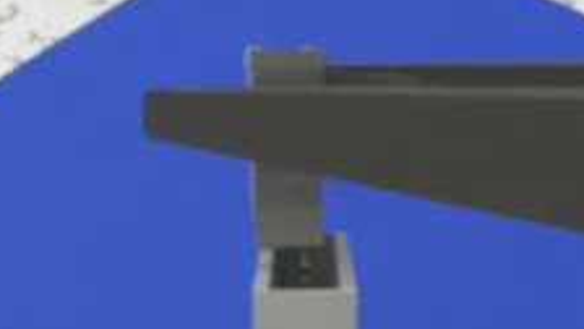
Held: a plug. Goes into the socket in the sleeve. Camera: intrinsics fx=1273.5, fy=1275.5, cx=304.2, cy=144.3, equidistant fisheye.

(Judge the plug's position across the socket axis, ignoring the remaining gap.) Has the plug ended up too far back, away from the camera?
Yes
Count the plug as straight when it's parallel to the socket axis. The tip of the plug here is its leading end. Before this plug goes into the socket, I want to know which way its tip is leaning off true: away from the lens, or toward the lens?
Toward the lens
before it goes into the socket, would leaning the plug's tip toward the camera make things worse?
yes
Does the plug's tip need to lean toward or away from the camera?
It needs to lean away from the camera.
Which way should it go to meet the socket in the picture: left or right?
Right
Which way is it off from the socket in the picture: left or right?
Left
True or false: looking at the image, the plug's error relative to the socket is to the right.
False
